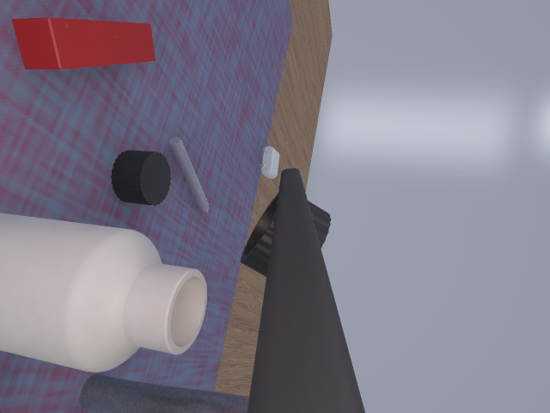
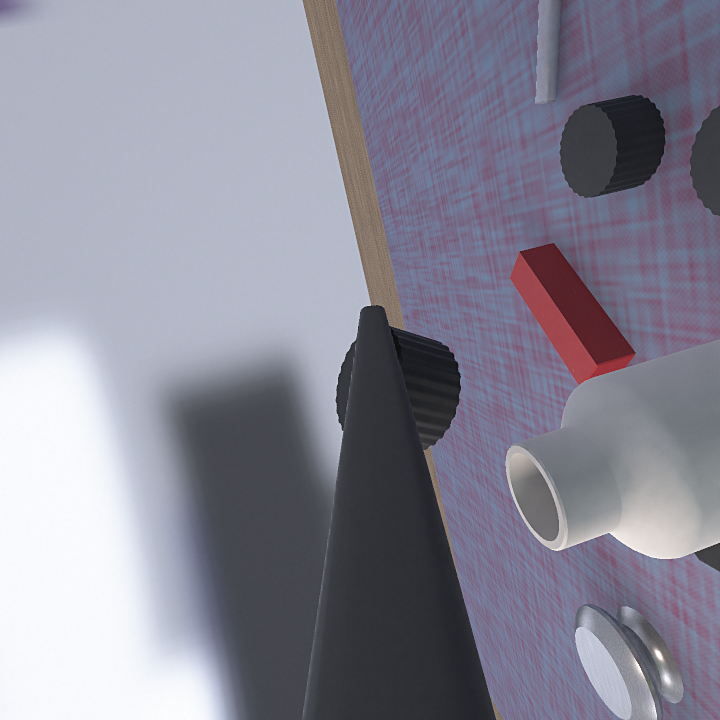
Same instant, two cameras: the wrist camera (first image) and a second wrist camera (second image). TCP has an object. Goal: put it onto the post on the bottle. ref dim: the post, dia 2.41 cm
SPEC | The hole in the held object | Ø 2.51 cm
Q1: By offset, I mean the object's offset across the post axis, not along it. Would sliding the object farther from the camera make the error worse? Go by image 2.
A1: Yes
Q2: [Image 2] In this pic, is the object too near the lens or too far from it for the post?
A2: Too far
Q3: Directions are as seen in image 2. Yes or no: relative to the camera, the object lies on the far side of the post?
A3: Yes
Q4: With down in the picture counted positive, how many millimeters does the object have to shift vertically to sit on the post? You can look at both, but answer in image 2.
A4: 31.2 mm
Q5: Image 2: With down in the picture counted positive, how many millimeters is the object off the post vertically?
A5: -31.2 mm
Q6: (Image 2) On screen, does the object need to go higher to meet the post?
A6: No
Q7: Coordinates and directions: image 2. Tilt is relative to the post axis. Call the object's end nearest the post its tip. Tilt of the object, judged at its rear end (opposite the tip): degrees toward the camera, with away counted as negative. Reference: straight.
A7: 29°
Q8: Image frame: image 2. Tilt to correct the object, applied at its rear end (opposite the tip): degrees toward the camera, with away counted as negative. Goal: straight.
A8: -29°
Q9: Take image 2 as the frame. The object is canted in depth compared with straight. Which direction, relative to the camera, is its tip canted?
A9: Away from the camera
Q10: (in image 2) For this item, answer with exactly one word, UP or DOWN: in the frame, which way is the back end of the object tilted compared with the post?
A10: UP
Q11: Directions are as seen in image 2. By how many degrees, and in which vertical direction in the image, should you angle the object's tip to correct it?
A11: 20° up
